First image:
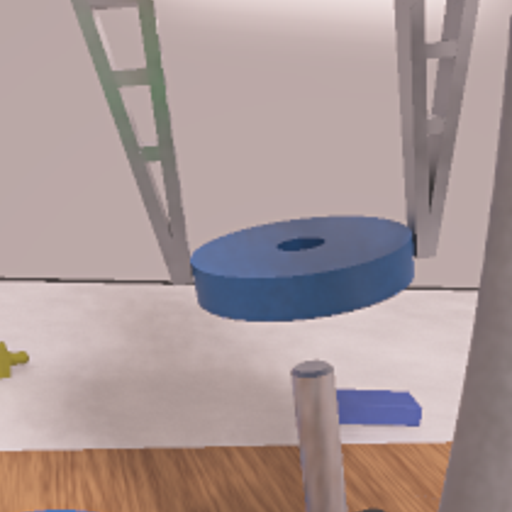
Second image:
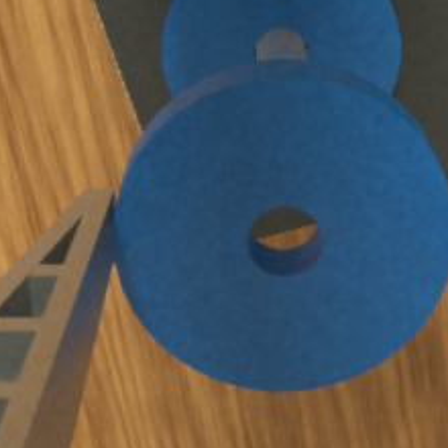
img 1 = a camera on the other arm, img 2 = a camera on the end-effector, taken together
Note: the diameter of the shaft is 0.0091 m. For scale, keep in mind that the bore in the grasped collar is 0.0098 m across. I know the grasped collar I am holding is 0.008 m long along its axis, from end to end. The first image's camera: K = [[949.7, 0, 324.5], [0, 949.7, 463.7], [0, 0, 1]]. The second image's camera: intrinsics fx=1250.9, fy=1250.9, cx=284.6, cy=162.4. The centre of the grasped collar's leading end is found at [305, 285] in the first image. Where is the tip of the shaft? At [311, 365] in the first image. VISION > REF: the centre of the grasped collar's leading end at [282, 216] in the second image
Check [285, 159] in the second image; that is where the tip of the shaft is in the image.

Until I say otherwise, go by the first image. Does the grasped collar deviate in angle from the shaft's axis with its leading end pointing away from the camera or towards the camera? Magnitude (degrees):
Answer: 2° away

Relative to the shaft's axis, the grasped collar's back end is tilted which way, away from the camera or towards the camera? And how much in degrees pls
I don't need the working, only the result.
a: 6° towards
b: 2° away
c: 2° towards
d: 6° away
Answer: c

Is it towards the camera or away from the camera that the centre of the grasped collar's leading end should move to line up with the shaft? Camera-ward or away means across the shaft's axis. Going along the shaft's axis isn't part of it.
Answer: towards

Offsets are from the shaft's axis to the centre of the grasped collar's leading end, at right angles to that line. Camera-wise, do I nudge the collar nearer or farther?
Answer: nearer
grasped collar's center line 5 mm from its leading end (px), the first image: [302, 261]
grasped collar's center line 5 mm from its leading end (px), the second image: [284, 231]
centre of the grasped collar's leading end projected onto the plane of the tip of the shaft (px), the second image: [281, 168]
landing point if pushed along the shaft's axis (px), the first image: [313, 363]
